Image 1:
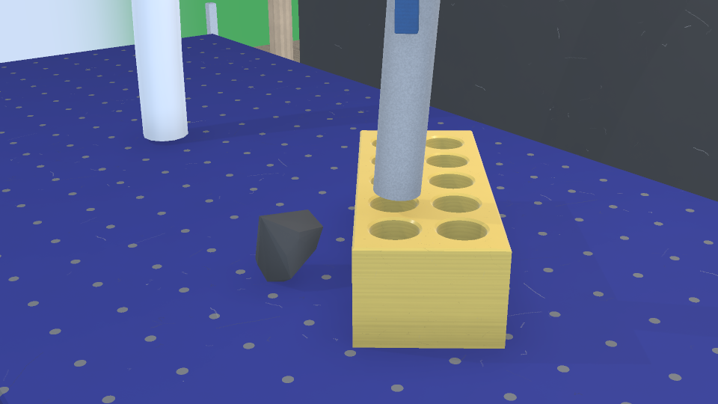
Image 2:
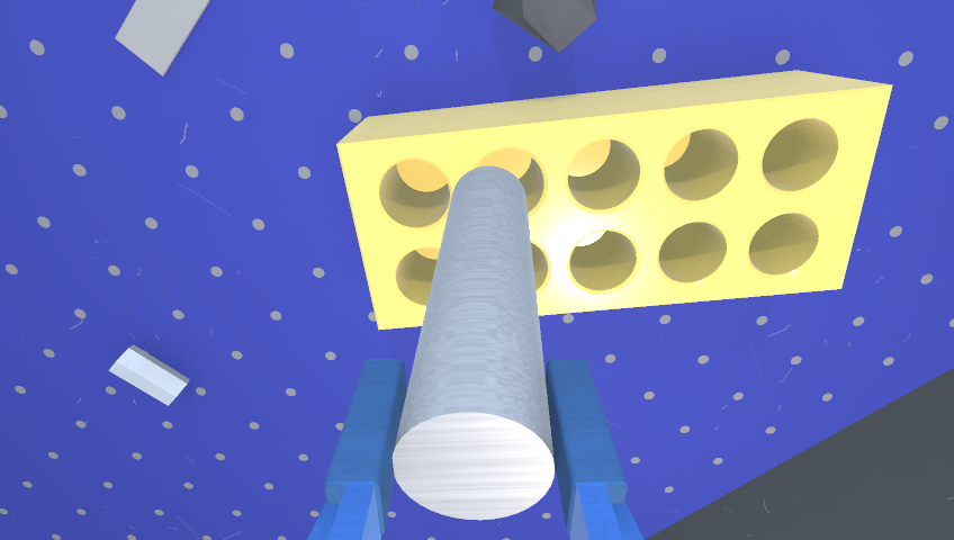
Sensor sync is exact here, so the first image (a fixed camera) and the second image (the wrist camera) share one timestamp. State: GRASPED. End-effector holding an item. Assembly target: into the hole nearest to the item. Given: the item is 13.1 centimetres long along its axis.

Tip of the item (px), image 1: [397, 190]
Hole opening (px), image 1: [393, 202]
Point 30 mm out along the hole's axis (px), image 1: [394, 159]
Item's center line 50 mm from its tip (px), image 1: [403, 117]
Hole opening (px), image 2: [508, 186]
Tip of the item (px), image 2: [488, 201]
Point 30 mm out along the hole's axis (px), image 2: [513, 209]
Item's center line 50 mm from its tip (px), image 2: [485, 261]
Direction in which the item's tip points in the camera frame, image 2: [0.05, -0.51, 0.86]
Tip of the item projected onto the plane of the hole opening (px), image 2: [488, 192]
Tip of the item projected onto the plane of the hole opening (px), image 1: [396, 207]
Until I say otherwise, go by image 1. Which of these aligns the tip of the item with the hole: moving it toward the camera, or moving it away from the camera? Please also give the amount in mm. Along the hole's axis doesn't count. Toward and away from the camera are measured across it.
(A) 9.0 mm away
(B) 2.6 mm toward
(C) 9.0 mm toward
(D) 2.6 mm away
A
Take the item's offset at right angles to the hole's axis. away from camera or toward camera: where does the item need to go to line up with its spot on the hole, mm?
away from camera, 9.0 mm
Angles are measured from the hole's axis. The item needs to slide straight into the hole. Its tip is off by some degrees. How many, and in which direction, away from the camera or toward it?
3 degrees, away from the camera.
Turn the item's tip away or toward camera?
toward
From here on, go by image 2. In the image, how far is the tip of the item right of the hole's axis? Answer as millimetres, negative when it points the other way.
-9.1
